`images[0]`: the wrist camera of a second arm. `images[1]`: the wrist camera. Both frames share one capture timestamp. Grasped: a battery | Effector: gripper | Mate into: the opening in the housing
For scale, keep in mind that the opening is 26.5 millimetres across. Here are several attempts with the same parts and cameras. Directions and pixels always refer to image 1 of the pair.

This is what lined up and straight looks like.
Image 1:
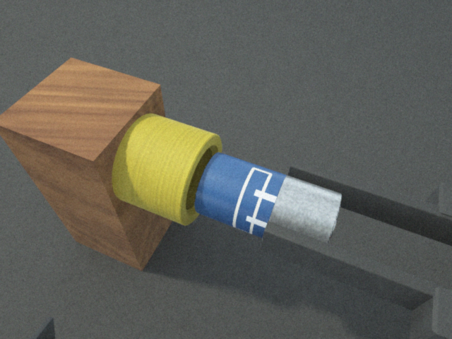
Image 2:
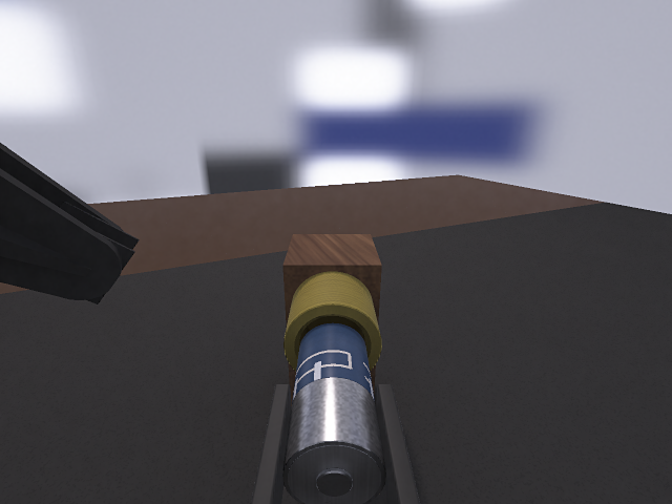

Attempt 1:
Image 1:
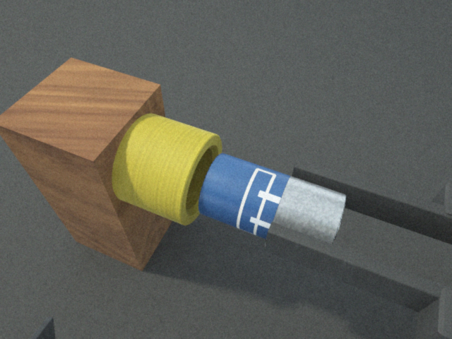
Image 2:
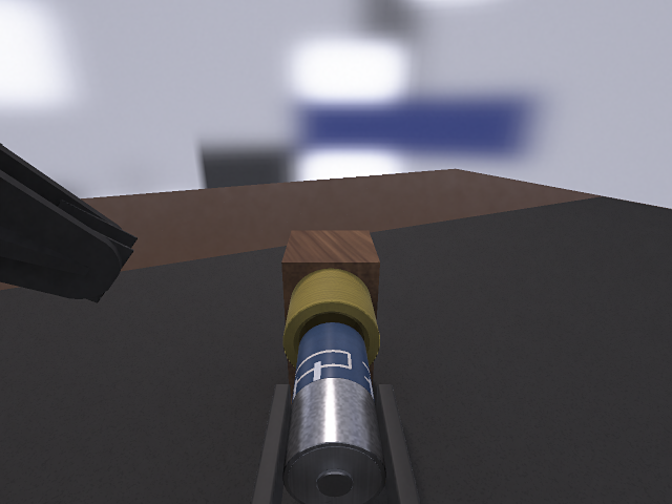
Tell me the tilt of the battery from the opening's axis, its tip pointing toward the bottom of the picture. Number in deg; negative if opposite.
0

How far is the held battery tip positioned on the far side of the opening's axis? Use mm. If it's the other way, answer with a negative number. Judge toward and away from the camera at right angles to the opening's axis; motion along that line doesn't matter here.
0

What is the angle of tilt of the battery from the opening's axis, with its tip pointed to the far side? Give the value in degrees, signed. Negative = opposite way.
0
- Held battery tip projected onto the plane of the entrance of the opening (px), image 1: (203, 180)

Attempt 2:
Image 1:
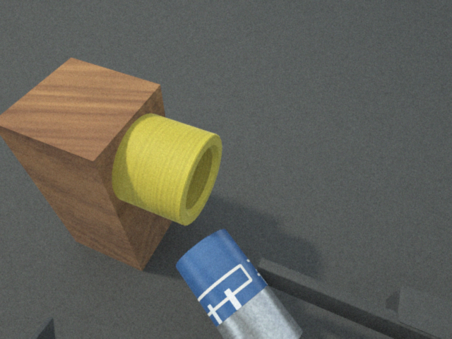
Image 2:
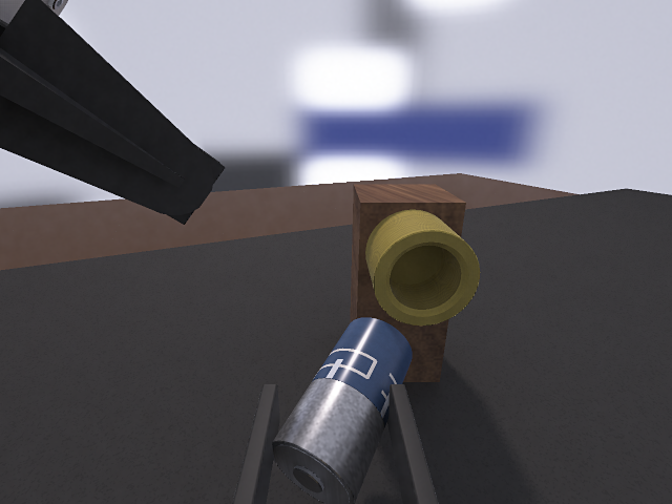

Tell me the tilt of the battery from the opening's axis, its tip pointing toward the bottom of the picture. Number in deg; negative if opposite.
-30

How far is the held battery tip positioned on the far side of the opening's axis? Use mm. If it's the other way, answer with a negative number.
12

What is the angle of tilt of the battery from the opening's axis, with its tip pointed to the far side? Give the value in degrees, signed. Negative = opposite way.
3
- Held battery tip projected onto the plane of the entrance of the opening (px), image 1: (187, 242)
